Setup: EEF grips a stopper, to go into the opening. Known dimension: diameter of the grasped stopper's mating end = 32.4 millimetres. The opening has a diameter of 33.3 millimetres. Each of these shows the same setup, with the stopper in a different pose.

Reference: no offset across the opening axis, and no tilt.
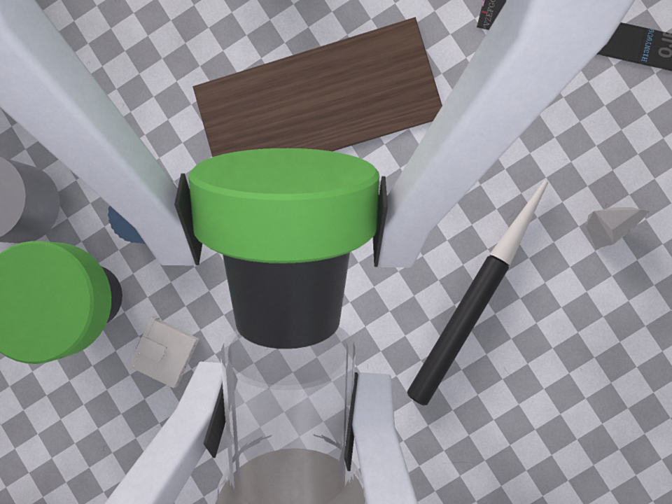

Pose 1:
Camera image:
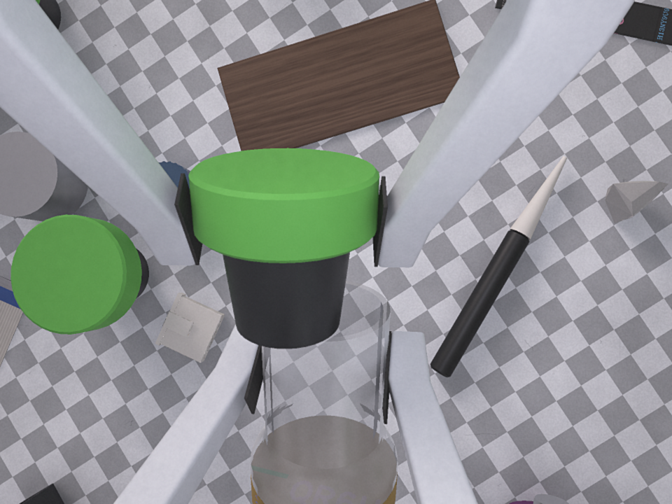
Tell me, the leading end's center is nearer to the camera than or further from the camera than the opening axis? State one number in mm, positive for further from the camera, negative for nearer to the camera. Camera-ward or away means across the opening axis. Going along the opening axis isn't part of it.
-7.9
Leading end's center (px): (288, 320)
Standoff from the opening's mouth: 0.3 mm

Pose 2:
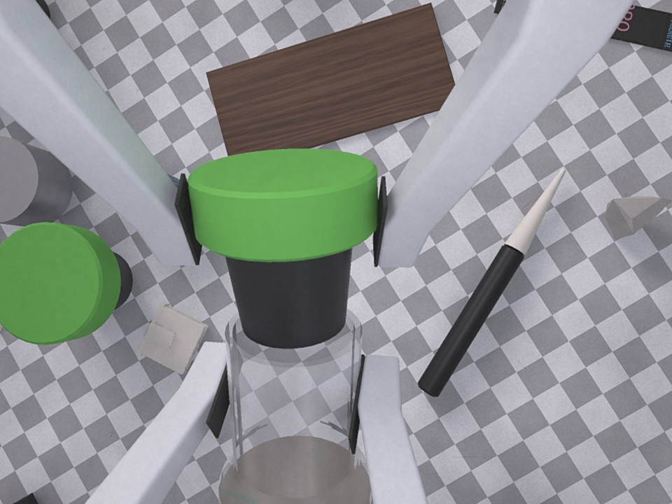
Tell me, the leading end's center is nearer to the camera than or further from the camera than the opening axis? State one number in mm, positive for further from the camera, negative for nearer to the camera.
+0.1
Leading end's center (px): (294, 320)
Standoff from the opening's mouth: 2.2 mm

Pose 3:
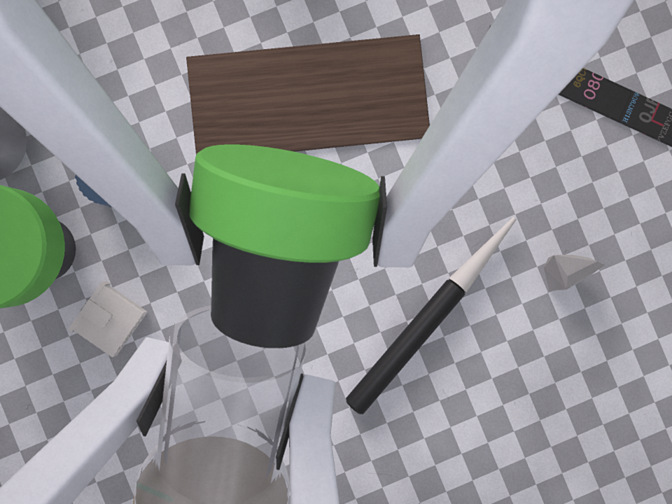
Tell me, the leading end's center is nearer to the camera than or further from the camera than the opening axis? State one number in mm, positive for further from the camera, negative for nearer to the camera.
-1.4
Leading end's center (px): (263, 320)
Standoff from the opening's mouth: 8.2 mm

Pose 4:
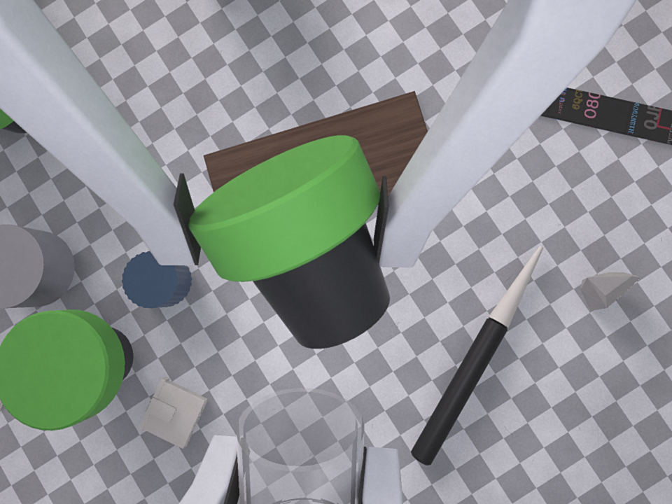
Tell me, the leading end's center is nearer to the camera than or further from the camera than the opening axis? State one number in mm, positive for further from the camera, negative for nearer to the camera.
+1.2
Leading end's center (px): (341, 314)
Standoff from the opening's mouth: 35.5 mm

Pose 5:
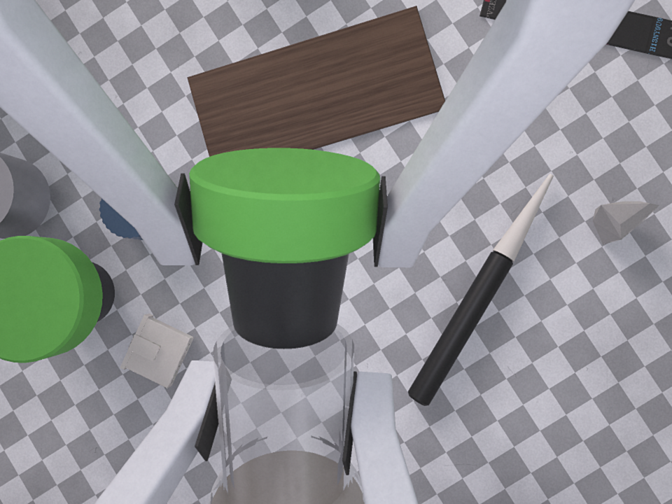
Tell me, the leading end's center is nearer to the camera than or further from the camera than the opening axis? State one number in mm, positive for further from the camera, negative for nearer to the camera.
+5.5
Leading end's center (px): (285, 320)
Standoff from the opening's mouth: 4.7 mm

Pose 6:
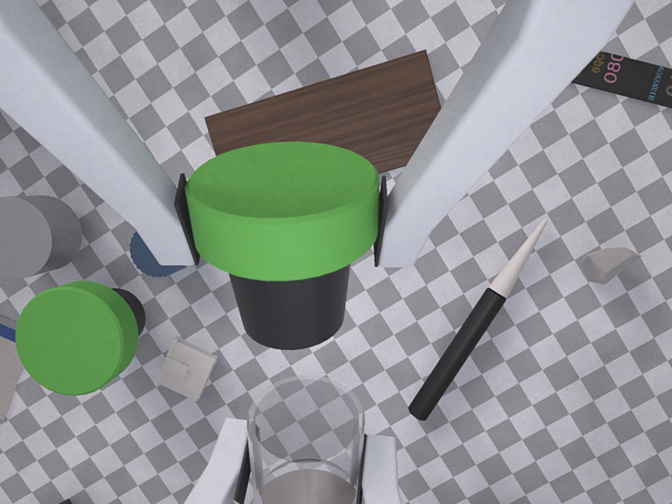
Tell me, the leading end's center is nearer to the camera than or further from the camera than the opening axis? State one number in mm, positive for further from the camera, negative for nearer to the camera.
+1.0
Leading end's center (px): (293, 315)
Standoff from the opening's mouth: 40.3 mm

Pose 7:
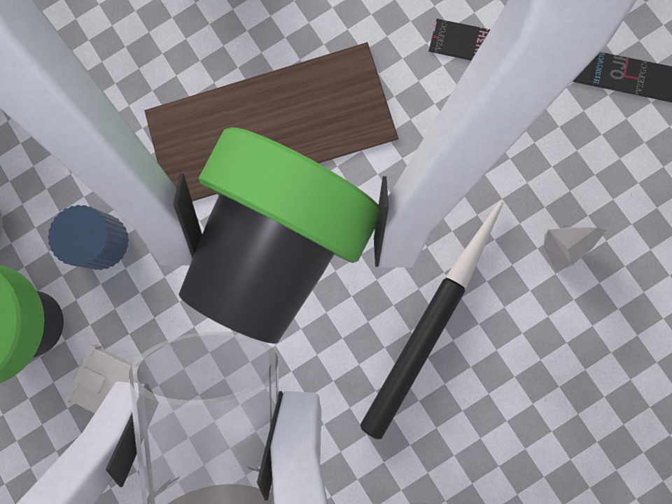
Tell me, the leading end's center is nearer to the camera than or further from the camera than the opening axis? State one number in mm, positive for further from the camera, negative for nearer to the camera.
+1.6
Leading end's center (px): (229, 317)
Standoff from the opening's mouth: 11.7 mm
